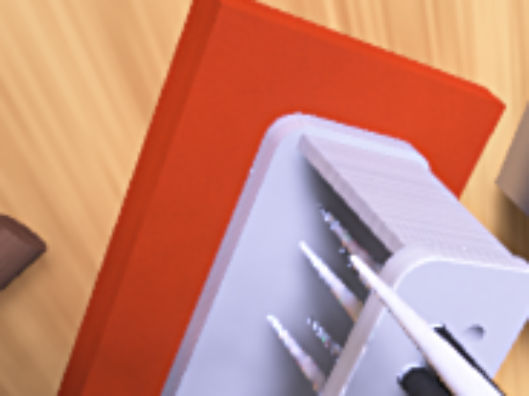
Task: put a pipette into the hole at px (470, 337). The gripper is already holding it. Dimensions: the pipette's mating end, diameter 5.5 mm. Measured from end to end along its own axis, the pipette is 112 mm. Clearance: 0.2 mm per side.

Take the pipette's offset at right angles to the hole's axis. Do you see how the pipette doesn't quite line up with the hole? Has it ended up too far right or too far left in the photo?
It's ended up too far left.
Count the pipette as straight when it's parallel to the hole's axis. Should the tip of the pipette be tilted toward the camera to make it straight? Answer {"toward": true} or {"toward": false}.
{"toward": true}
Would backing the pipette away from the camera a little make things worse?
No
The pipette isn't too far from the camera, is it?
No, it isn't.
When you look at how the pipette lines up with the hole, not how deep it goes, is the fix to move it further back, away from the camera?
Yes
